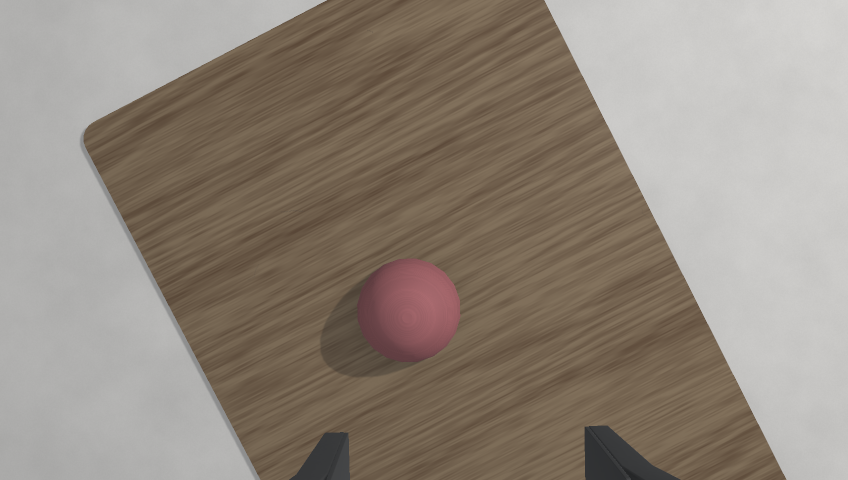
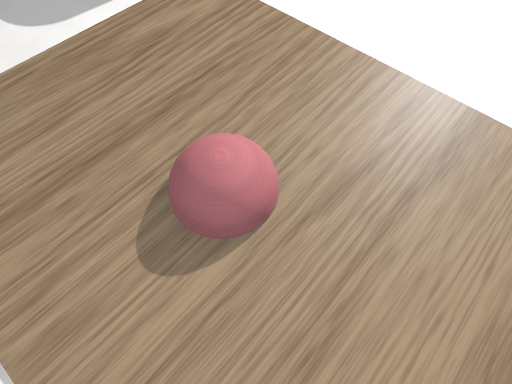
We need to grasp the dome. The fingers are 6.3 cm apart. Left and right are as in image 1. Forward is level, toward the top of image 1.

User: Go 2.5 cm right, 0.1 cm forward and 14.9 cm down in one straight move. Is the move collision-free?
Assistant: Yes.
